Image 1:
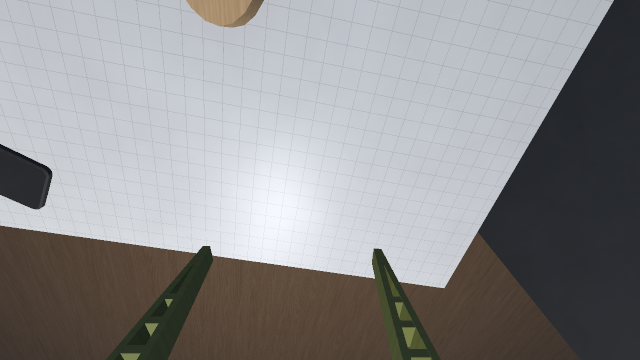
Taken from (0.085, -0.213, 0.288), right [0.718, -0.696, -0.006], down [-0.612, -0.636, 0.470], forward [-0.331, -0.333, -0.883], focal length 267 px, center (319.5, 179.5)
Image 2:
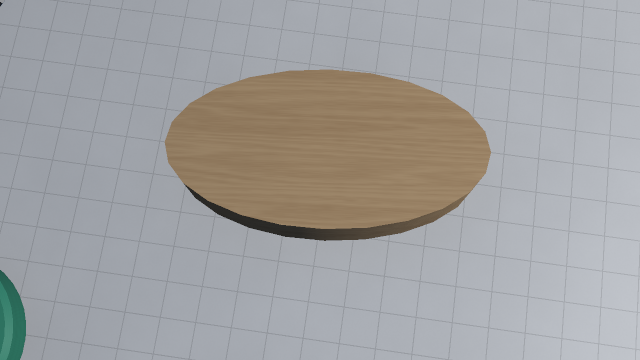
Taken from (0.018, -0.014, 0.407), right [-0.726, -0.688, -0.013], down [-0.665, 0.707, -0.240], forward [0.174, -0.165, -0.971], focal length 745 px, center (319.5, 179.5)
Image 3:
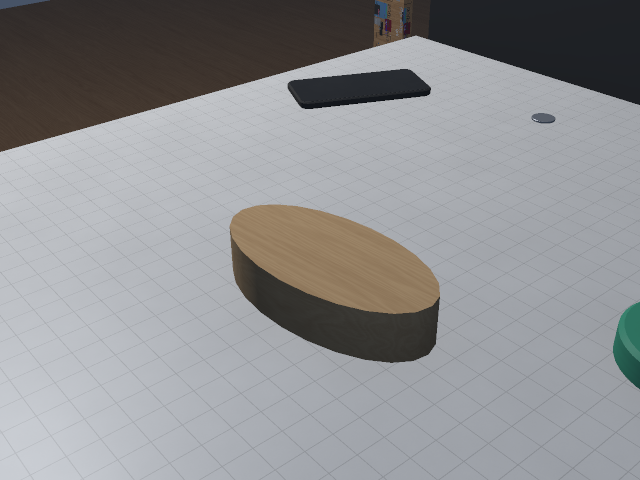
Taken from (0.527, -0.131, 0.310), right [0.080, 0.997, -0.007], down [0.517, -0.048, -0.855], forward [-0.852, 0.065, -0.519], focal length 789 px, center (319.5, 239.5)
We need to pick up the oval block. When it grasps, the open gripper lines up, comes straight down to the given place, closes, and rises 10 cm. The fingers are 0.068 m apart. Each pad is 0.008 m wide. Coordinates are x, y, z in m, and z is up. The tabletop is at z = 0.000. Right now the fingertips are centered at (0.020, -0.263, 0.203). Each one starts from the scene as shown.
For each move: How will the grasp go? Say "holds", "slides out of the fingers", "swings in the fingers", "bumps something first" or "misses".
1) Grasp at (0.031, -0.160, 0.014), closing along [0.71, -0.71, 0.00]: misses
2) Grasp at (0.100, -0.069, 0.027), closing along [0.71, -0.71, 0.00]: bumps something first
